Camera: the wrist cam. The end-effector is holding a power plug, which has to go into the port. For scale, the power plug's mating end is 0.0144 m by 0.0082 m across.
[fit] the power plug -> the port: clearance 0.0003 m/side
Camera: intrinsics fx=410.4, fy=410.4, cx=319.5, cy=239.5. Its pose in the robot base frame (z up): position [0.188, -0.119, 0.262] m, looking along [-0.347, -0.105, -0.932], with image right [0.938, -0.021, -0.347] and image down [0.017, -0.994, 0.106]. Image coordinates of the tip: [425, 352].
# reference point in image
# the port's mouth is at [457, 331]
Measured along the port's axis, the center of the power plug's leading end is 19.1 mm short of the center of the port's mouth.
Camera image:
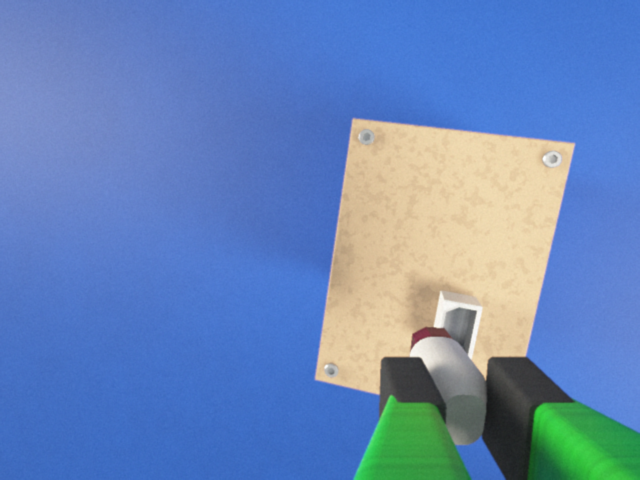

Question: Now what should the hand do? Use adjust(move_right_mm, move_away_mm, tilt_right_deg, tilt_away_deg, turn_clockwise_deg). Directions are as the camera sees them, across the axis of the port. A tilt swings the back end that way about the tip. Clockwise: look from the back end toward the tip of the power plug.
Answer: adjust(9.9, 2.8, -11, -6, 4)
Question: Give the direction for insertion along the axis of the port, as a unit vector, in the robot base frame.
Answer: [-0.14, 0.02, -0.99]
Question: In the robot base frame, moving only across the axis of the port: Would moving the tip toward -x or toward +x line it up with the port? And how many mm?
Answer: +x, 10.1 mm
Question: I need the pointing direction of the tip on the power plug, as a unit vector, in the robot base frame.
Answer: [-0.34, 0.08, -0.94]
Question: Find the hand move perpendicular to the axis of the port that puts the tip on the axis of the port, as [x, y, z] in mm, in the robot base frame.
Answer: [10.1, -0.6, -1.5]
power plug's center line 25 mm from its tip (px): [456, 408]
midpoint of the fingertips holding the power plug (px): [452, 398]
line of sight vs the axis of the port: 20°
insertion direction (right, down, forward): [0.21, -0.13, 0.97]
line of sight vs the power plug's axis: 29°
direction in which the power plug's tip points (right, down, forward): [0.00, -0.19, 0.98]
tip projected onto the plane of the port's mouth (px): [422, 327]
